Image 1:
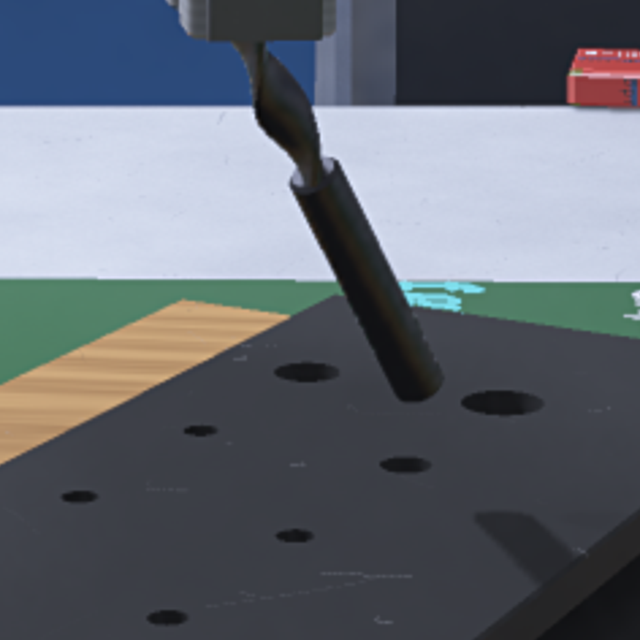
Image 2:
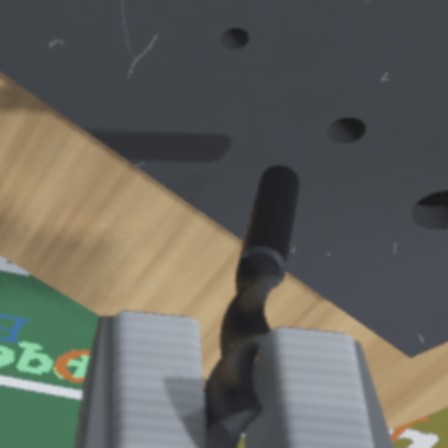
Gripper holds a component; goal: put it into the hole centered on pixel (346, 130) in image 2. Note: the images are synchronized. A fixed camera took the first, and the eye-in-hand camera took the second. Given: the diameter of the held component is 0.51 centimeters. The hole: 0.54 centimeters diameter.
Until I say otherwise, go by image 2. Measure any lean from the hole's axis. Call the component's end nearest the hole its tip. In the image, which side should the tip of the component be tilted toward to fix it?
Left
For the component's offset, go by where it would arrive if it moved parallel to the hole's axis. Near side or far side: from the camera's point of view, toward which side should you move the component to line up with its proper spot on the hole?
Far side
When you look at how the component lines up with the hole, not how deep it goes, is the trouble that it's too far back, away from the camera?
No
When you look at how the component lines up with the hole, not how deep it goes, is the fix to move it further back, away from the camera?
Yes
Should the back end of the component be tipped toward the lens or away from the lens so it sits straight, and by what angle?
Away from the lens, 31°
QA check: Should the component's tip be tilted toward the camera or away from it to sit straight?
The tip should be tilted 31° toward the camera.
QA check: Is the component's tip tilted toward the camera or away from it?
The tip is tilted 31° away from the camera.
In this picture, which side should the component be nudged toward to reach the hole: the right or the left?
It should be nudged toward the right.
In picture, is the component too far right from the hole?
No
